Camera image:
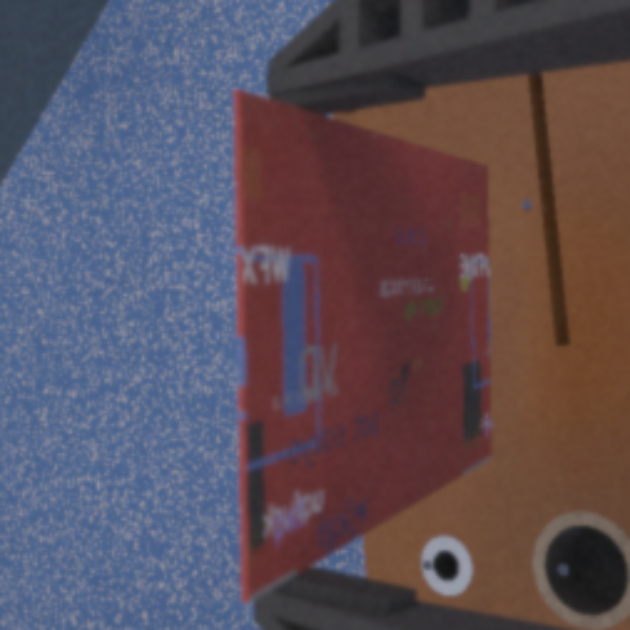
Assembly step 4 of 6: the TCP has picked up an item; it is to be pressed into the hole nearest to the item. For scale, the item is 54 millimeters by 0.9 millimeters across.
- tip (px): [487, 312]
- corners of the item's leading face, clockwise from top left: [483, 173], [488, 173], [491, 450], [487, 450]
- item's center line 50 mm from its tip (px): [378, 327]
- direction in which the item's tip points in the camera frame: [0.41, -0.02, 0.91]
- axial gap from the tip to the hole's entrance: 12.3 mm
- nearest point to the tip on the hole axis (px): [519, 192]
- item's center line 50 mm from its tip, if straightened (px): [323, 300]
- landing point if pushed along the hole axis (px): [517, 314]
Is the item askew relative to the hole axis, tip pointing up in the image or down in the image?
up
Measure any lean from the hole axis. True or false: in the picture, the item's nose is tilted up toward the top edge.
True
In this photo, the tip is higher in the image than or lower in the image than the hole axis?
lower
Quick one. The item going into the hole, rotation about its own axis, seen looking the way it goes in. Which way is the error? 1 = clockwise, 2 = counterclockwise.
1
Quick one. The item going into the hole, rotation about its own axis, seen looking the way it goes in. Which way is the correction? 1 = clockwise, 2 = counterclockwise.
2
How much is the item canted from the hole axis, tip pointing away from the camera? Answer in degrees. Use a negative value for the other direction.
11
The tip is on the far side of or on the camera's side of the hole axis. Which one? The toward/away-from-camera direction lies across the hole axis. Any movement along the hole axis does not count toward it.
far side
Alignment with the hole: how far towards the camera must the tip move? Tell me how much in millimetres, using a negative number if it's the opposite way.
1.7
